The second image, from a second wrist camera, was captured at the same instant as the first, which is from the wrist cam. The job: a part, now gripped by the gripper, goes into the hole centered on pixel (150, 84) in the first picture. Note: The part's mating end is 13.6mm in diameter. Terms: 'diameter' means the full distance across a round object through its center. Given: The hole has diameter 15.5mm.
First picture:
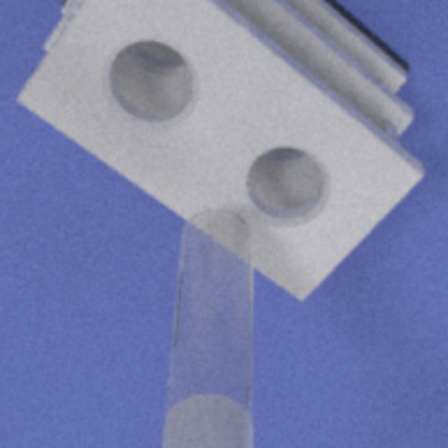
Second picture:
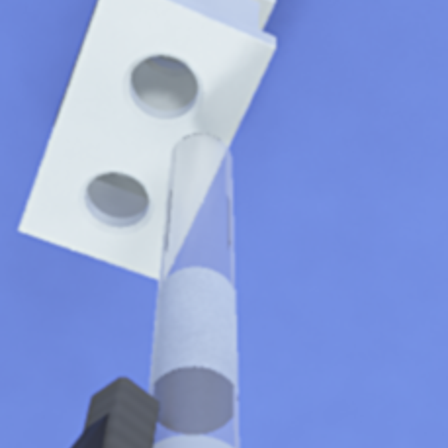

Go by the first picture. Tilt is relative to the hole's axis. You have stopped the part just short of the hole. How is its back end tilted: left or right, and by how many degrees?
Right, 2.7°
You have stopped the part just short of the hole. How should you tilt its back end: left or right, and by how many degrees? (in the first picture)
Left, 2.7°
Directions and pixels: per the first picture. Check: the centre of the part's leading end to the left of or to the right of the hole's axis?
right
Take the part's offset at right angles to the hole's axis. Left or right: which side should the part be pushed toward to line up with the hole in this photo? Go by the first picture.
left
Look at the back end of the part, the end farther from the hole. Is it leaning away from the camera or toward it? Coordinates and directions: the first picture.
Away
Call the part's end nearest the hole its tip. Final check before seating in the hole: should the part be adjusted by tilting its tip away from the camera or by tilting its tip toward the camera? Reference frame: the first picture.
It should be adjusted by tilting its tip 2.7° away from the camera.
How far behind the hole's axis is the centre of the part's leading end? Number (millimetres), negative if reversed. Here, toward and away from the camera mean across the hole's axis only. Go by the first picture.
21.9
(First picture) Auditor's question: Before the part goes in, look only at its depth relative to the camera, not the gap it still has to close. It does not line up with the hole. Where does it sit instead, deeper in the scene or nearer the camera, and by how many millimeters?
Deeper in the scene, 21.9 mm
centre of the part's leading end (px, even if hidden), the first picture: [217, 237]
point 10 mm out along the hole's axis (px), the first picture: [144, 106]
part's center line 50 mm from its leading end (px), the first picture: [209, 409]
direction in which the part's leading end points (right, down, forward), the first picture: [-0.05, -0.69, 0.72]
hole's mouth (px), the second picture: [116, 203]
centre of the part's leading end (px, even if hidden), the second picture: [200, 159]
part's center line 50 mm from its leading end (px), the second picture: [196, 286]
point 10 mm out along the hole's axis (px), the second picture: [111, 226]
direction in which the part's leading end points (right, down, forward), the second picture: [-0.07, -0.57, 0.82]
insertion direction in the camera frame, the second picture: [-0.02, -0.61, 0.79]
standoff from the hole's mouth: 10.8 mm
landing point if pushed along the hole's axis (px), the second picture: [203, 136]
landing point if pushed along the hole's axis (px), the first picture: [220, 210]
